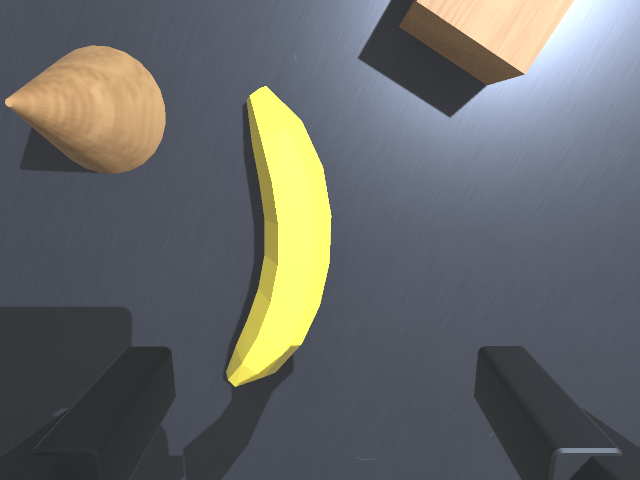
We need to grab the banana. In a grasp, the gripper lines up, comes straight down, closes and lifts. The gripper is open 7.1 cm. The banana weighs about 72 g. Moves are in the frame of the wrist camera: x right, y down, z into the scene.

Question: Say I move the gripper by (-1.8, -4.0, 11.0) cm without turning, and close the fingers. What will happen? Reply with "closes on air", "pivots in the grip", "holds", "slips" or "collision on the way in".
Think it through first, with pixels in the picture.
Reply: Open fingertips: (214, 221) and (358, 221)
Their height above the table: 0.6 cm
Way in: clear.
The fingers overlap it by 2.1 cm from their tips.
Width at the pads: 3.1 cm
Once gripped, the pads press on it about 5° from head-on.
Weight: about 72 g
Center of mass: (284, 256), 1.9 cm horizontally from the middle of where it's gripped
The pads can hold that.
Answer: holds

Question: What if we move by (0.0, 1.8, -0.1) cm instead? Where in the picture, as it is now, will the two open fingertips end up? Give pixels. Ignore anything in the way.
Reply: (173, 451) and (476, 451)

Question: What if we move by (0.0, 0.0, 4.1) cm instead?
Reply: (215, 335) and (430, 335)

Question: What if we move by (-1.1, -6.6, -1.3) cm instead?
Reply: (99, 75) and (443, 72)
